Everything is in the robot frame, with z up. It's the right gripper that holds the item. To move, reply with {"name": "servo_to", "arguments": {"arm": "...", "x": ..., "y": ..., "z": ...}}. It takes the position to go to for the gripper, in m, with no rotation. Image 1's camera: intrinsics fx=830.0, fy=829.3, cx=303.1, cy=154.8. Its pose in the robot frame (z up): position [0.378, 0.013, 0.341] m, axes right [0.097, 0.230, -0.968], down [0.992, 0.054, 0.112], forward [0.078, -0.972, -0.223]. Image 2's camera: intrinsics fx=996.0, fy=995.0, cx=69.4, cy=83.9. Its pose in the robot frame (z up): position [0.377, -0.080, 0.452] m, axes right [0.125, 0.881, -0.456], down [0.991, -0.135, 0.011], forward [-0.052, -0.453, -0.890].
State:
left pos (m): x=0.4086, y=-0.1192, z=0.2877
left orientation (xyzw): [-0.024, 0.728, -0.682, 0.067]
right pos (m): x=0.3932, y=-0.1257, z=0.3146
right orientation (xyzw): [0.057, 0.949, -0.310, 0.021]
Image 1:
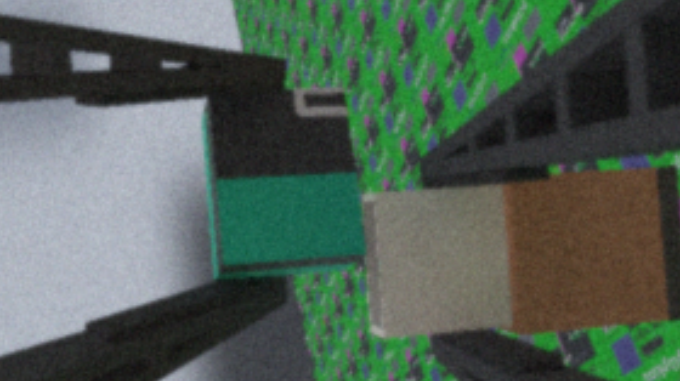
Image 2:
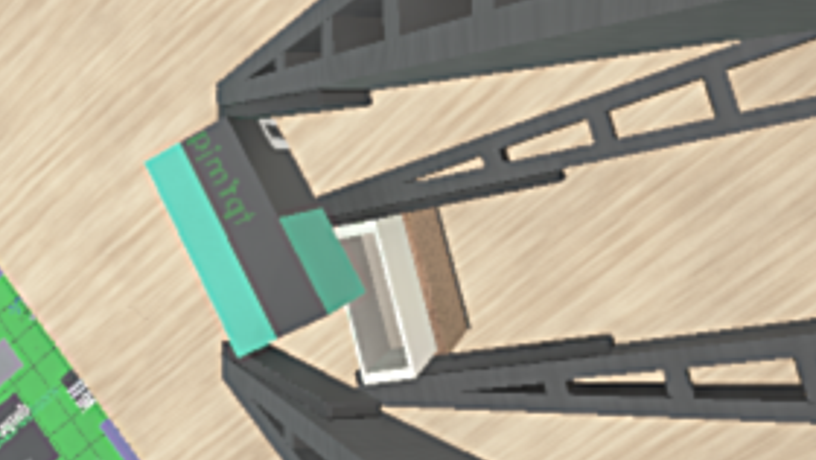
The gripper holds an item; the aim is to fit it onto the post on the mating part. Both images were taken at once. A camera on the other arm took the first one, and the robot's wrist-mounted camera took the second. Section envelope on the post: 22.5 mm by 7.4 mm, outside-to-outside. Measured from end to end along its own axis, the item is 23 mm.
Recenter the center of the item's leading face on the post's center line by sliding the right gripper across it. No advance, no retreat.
{"name": "servo_to", "arguments": {"arm": "right", "x": 0.4057, "y": -0.1140, "z": 0.3155}}
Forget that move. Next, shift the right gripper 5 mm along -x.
{"name": "servo_to", "arguments": {"arm": "right", "x": 0.3882, "y": -0.1257, "z": 0.3146}}
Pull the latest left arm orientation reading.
[-0.024, 0.728, -0.682, 0.067]
